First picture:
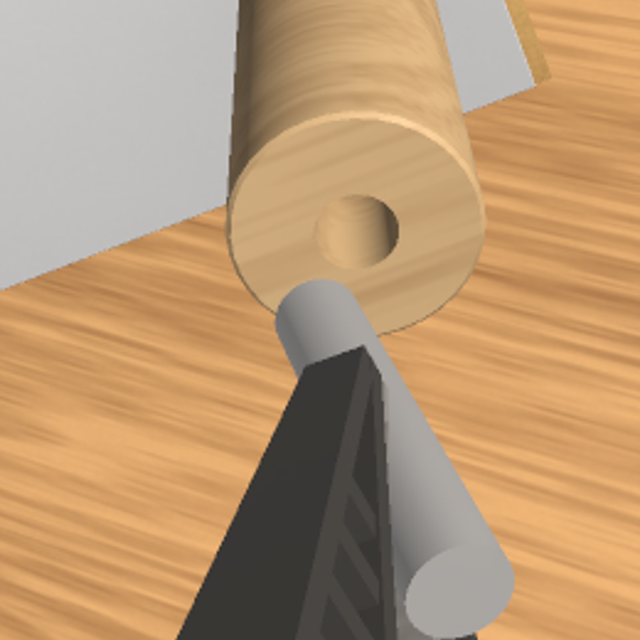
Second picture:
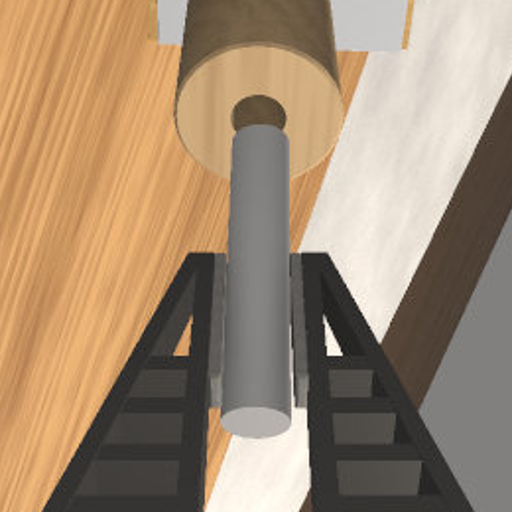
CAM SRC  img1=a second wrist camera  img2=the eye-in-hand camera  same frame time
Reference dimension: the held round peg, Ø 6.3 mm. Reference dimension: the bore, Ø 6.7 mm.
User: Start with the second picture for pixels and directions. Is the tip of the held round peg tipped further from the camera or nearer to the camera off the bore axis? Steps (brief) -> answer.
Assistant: Tip at [260, 143]
30 mm back along its center line: [256, 393]
If it were straight, that would be at [260, 346]
The difference has a component of 54.5 px further from the camera
At about 7.79 px/mm, that's 54.5 / 7.79 = 7.0 mm
Its tail end leans asin(7.0 / 30) = 13° that way, so its tip points nearer to the camera
So: nearer
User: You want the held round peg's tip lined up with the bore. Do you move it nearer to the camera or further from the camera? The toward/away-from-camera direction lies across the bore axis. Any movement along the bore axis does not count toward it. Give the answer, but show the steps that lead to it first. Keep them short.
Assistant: The second picture: tip at [260, 143], bore at [258, 118]
The first picture: tip at [317, 317], bore at [356, 232]
Let g be the gap along the axis, d the offset away from the second picture's camera, and s the offset to the right in the second picture
s ≈ 0.3 mm
In the second picture it looks 2.7 mm out along the axis: 0.55 g + 0.83 d = 2.7
In the first picture it looks 6.0 mm out along the axis: 0.5 g - 0.29 d - 0.82 s = 6.0
Solving: g = 10.4 mm, d = -3.6 mm
So: further
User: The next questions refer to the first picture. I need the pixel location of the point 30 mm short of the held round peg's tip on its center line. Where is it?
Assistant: [444, 561]
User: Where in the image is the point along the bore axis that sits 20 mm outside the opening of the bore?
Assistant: [369, 380]
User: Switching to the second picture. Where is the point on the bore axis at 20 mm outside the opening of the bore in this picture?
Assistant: [257, 225]
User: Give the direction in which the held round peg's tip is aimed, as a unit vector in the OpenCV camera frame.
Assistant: [0.02, -0.77, 0.64]
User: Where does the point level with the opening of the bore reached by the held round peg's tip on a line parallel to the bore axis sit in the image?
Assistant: [260, 93]
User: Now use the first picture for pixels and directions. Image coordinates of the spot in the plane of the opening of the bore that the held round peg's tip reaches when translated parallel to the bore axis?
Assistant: [314, 246]
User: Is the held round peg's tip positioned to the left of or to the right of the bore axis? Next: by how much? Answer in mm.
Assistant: left, 3.4 mm
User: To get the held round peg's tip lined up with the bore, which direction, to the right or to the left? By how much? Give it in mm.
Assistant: right, 3.4 mm
